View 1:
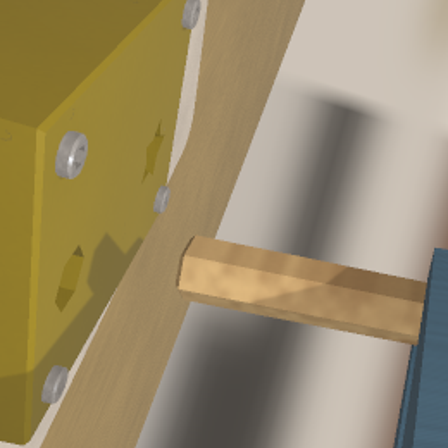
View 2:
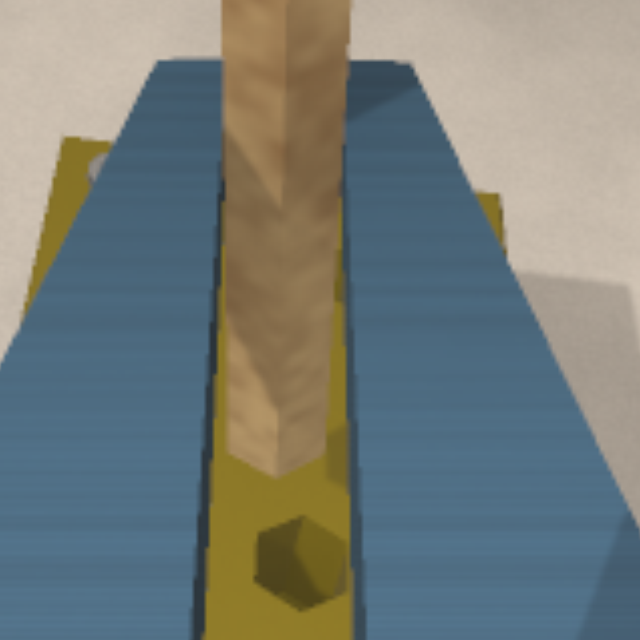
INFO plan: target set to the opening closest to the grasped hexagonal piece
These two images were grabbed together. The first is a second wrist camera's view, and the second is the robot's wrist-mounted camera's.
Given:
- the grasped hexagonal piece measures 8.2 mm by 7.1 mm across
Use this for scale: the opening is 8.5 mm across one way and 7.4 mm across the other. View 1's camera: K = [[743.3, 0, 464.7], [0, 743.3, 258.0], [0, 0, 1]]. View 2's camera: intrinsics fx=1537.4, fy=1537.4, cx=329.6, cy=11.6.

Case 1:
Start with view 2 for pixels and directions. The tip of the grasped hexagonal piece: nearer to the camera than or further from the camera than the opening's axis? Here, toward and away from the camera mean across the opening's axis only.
further
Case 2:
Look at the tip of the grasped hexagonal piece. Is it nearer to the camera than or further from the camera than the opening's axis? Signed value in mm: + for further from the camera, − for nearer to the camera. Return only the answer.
2.0
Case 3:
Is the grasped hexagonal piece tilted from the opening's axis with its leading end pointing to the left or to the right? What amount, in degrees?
right, 7°
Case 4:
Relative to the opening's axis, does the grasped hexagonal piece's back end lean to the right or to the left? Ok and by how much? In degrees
left, 7°
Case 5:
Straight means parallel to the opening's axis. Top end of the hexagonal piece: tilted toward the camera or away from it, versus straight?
Toward
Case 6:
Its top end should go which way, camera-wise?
Away from the camera.
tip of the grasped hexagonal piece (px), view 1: (185, 266)
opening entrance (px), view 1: (70, 278)
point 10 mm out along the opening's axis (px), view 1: (157, 300)
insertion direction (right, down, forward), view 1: [-0.94, -0.27, -0.23]
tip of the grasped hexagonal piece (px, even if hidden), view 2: (276, 433)
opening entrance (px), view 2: (302, 562)
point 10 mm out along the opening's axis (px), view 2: (323, 486)
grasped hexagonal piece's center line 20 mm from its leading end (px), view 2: (280, 262)
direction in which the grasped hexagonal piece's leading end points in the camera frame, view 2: [-0.04, 0.75, 0.66]
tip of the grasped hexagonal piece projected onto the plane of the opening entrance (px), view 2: (254, 525)
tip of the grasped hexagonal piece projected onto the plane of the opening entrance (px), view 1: (81, 239)
